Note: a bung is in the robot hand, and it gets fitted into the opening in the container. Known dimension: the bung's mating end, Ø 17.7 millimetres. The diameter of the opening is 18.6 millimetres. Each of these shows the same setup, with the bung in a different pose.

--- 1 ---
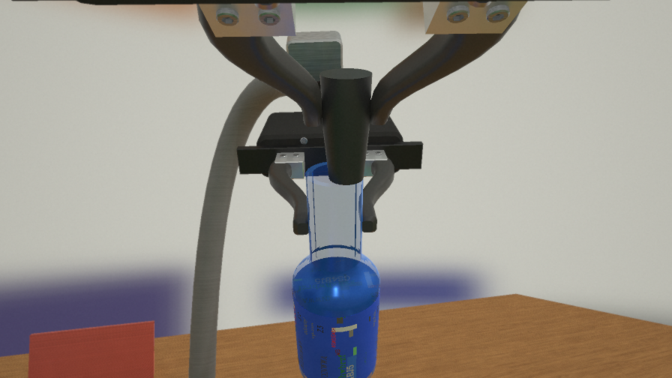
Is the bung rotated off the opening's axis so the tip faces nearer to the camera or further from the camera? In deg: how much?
0°
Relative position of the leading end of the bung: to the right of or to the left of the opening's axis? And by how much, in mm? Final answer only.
Right, 4.8 mm
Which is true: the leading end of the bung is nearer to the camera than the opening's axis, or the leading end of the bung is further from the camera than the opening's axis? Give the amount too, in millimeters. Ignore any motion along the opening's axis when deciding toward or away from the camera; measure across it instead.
Nearer, 4.1 mm
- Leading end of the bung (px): [346, 177]
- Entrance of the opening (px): [334, 173]
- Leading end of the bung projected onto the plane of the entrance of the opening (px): [346, 177]
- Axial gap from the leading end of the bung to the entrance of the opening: 0.2 mm

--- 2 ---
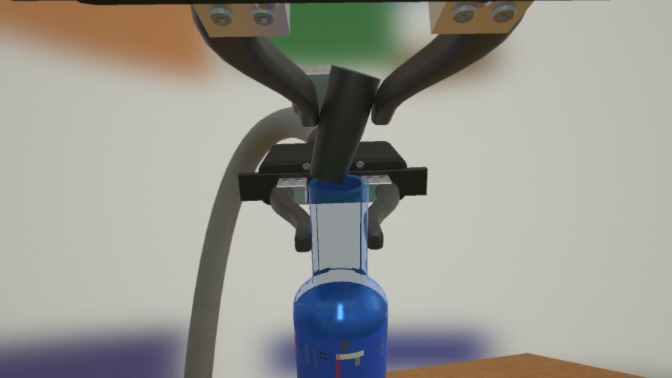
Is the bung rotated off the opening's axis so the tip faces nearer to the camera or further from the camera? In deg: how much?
Nearer, 1°
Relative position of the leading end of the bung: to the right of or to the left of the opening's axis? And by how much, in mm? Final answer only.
Left, 4.6 mm
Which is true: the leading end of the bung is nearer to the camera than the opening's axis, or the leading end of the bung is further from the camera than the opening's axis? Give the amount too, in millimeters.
Nearer, 0.5 mm
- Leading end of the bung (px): [326, 176]
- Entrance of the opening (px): [338, 183]
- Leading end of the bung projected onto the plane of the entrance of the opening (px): [327, 183]
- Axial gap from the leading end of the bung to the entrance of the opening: 2.9 mm
